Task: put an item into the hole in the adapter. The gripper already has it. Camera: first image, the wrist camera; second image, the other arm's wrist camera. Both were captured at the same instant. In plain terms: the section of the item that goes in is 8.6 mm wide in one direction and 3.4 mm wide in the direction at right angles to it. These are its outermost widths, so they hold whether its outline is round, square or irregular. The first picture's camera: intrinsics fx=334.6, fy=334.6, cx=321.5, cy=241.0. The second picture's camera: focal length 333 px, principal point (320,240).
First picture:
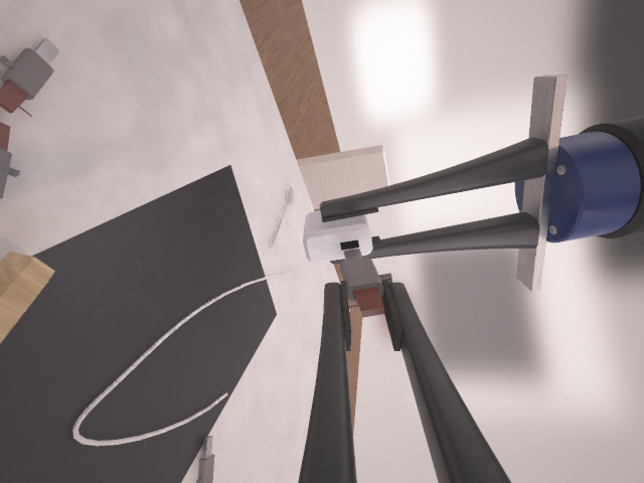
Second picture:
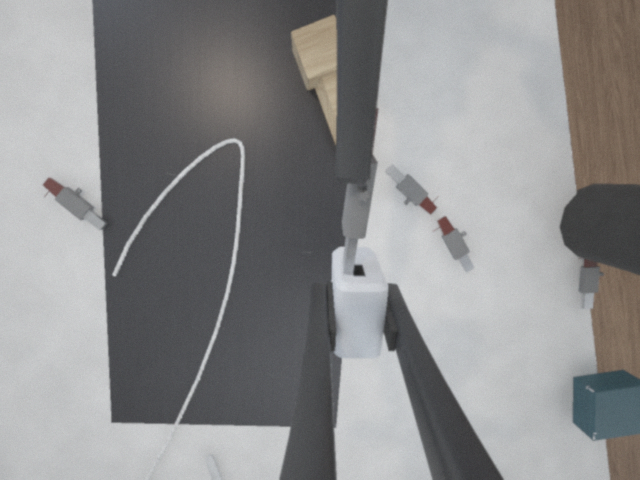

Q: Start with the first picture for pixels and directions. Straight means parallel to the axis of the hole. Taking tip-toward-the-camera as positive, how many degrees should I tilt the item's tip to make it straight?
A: 5 degrees
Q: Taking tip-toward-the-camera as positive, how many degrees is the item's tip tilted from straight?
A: -5 degrees
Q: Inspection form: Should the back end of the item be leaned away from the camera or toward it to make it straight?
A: The back end should be leaned 5° away from the camera.
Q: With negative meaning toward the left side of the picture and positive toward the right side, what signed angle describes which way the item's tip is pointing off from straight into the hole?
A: -4°
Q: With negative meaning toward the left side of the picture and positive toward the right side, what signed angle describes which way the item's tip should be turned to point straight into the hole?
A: +4°
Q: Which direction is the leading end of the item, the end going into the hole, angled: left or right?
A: left
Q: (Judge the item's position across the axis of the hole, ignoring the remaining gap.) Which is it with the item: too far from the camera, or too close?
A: Too far from the camera, 4.3 mm.
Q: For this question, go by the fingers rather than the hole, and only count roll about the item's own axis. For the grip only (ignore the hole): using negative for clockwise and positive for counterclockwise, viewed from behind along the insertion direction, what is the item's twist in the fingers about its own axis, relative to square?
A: 9°
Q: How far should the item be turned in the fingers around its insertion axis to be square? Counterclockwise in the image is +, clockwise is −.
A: -9°
